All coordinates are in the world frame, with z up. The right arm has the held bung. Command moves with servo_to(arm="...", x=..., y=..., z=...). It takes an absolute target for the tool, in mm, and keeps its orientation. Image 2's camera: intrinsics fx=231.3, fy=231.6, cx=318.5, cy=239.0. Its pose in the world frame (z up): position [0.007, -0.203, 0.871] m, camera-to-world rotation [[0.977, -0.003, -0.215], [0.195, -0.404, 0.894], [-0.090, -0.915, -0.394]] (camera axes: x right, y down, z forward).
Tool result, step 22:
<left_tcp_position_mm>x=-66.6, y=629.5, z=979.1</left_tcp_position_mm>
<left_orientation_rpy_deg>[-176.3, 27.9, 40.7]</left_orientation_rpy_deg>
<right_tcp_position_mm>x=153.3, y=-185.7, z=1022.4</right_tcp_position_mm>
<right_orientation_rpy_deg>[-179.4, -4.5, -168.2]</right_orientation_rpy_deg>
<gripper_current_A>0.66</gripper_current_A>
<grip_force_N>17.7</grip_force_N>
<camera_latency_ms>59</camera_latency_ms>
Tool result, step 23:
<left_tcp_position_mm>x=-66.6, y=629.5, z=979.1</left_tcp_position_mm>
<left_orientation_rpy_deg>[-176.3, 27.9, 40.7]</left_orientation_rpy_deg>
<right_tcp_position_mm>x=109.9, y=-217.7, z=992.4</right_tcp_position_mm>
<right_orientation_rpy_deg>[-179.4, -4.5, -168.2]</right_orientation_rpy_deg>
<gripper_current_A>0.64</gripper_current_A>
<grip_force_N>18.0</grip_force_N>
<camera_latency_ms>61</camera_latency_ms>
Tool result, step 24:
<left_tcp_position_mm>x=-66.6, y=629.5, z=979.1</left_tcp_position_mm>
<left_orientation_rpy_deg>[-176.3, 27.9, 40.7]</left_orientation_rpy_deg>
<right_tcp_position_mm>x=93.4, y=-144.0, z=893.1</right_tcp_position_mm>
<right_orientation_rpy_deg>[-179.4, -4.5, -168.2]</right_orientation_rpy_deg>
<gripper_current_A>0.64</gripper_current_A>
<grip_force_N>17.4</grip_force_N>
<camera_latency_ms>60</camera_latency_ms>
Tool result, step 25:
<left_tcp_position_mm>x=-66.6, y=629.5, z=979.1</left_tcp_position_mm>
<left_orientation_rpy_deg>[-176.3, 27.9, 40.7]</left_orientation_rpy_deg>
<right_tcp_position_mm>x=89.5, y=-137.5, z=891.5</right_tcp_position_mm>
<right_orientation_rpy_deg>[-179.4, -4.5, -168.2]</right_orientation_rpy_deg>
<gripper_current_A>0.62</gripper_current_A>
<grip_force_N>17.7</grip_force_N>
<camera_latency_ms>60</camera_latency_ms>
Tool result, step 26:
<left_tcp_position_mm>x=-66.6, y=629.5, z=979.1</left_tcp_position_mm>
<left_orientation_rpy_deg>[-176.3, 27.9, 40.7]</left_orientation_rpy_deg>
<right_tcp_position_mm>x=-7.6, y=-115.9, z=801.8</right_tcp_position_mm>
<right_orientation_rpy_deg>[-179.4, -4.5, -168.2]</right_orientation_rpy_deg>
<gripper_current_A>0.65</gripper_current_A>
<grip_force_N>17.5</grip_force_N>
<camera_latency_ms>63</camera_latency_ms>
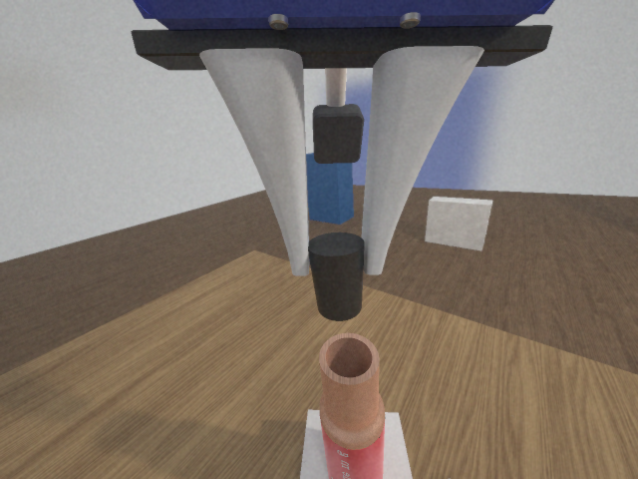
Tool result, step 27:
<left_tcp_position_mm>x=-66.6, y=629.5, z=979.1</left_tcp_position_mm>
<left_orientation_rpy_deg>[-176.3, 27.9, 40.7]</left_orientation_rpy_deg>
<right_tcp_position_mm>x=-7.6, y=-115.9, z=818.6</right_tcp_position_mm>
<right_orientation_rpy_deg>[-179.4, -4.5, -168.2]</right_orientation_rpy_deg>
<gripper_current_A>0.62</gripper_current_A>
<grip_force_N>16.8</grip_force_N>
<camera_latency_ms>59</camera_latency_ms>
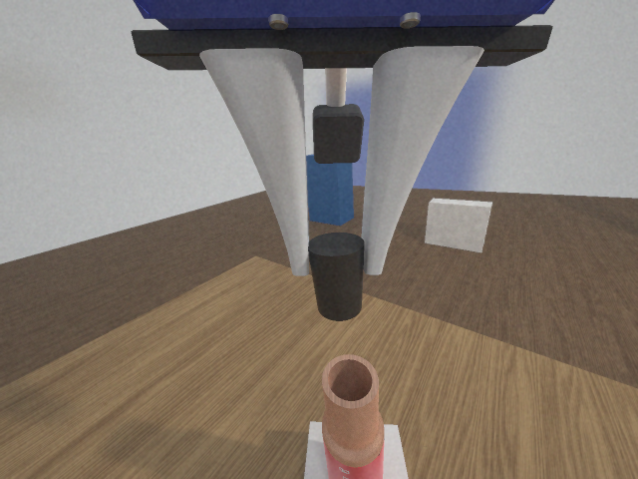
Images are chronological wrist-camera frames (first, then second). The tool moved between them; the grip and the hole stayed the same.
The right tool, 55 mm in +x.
servo_to(arm="right", x=47.4, y=-115.9, z=818.6)
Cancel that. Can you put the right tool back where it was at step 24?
servo_to(arm="right", x=93.4, y=-144.0, z=893.1)
